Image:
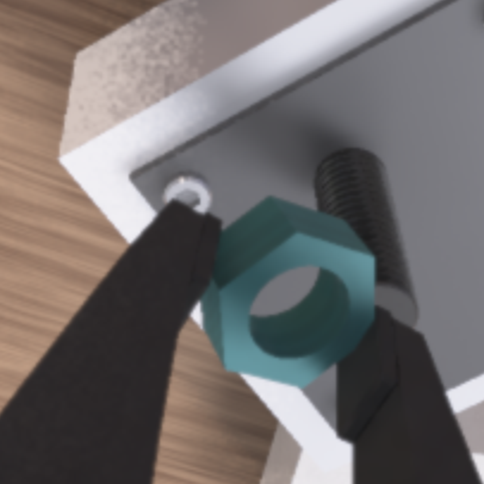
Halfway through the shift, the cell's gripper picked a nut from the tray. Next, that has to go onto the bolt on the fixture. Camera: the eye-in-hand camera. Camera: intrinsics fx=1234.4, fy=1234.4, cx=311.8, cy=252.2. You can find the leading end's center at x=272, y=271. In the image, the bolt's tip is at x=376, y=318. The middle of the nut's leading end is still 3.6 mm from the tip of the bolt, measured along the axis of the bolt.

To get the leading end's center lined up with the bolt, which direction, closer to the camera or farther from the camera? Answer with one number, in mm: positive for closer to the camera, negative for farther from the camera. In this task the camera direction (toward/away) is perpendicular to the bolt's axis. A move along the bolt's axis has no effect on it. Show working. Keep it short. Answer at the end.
Leading end at x=272, y=271, bolt at x=376, y=318
Gap along the axis ≈ 3.6 mm
Pushed straight on, it lands at x=270, y=251
Its miss has a component of 80.6 px closer to the camera
Scale that way ≈ 7.23 px/mm
Offset = 80.6 / 7.23 = 11.1 mm
Answer: -11.1
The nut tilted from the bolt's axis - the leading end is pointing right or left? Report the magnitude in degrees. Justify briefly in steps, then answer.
Leading end at x=272, y=271
10 mm back along its center line: x=305, y=321
If it were straight, that would be at x=277, y=332
The difference has a component of 29.5 px right
At about 10.22 px/mm, that's 29.5 / 10.22 = 2.9 mm
Its tail end leans asin(2.9 / 10) = 17° that way, so its leading end points left
Answer: left, 17°
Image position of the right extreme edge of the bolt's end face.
x=418, y=312
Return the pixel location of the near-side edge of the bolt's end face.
x=372, y=285
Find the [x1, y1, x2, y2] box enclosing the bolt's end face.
[334, 284, 418, 351]
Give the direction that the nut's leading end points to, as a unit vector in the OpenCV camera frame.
[-0.35, -0.47, 0.81]
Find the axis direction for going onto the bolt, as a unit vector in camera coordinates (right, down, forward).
[-0.07, -0.59, 0.81]
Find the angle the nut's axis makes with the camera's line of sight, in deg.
36°
